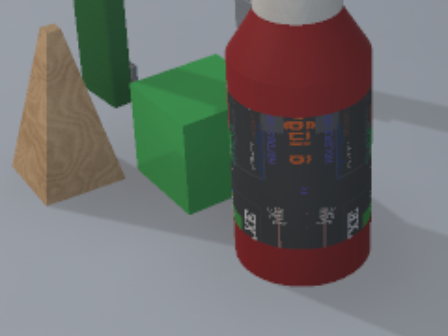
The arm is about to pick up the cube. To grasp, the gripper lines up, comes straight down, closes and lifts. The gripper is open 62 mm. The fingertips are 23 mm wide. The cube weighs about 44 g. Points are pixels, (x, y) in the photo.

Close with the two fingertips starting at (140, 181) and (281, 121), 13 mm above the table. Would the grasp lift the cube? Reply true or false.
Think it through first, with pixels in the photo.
Way in: clear.
The fingers overlap it by 23 mm from their tips.
Width at the pads: 37 mm
Once gripped, the pads press on it head-on.
Weight: about 44 g
Center of mass: (203, 132), 6 mm horizontally from the middle of where it's gripped
The pads can hold that.
Answer: true
